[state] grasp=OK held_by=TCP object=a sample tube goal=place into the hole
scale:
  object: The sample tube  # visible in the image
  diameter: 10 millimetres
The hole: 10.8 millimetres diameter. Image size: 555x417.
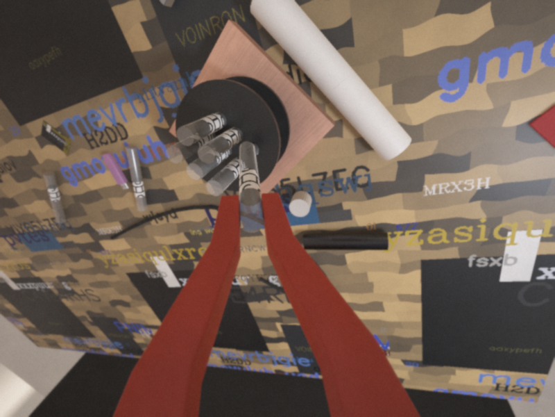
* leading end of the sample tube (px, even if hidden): (247, 148)
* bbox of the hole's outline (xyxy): [243, 141, 258, 156]
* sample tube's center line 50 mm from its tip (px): (249, 190)
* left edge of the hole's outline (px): (243, 148)
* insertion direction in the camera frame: [0.24, -0.50, 0.83]
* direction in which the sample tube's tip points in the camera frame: [-0.12, -0.59, 0.80]
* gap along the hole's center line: 11 mm
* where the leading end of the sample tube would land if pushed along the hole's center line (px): (252, 143)
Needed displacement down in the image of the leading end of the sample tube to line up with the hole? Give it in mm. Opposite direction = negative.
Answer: 4
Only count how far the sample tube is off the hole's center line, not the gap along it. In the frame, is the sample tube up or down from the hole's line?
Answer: It's up from the line in the frame.
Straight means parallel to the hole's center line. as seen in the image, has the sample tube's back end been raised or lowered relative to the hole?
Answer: it's been lowered.
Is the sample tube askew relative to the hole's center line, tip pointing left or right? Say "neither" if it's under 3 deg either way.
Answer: left
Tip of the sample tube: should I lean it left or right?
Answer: Right.
